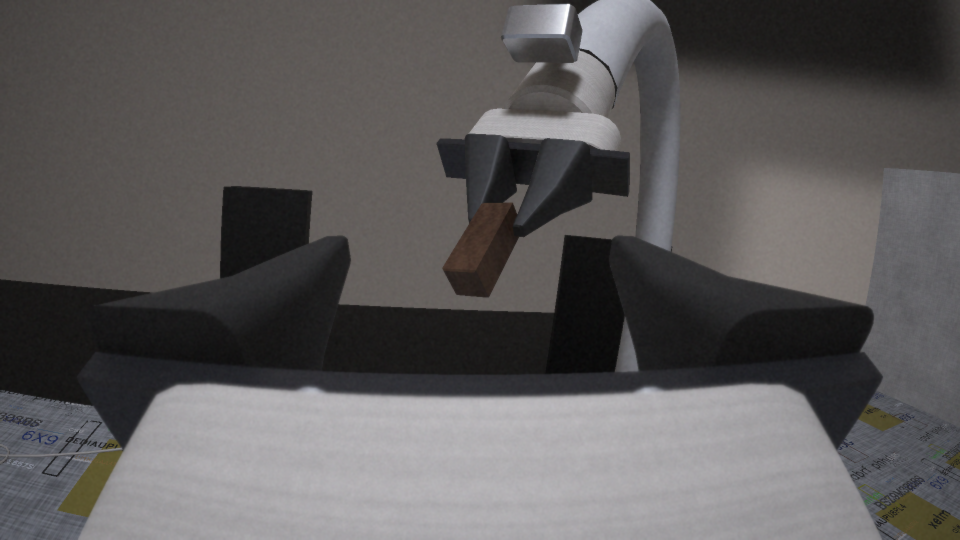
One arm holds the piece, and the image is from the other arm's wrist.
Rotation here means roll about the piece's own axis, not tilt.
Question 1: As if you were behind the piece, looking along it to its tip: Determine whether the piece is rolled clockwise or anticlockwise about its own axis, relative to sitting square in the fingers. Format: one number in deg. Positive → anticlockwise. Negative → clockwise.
-9
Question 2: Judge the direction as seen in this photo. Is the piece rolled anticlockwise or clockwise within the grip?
Anticlockwise
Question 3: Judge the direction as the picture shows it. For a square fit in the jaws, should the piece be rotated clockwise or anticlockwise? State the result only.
Clockwise
